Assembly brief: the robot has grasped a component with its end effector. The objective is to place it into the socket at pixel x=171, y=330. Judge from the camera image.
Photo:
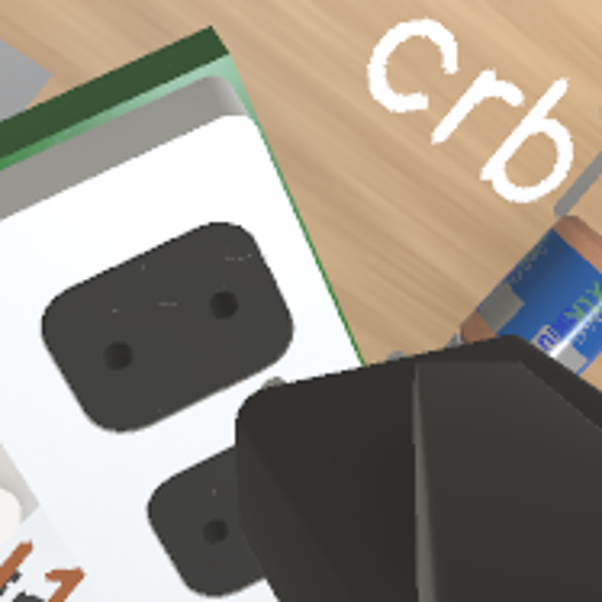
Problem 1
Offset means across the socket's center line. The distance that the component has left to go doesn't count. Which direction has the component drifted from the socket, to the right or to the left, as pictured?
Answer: It has drifted to the right.

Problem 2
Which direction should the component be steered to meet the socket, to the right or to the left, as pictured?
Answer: It should be steered to the left.

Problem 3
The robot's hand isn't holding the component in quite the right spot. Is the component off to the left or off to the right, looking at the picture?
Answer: It's off to the right.

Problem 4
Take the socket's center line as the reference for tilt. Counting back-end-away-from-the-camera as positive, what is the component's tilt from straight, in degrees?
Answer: -5.7 degrees

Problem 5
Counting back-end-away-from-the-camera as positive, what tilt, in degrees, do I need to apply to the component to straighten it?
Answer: 5.7 degrees

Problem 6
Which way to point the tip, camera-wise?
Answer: Toward the camera.

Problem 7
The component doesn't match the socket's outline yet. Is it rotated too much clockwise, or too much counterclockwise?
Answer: It's rotated too much clockwise.

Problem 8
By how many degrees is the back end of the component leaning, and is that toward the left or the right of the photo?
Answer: 9.7°, toward the right.
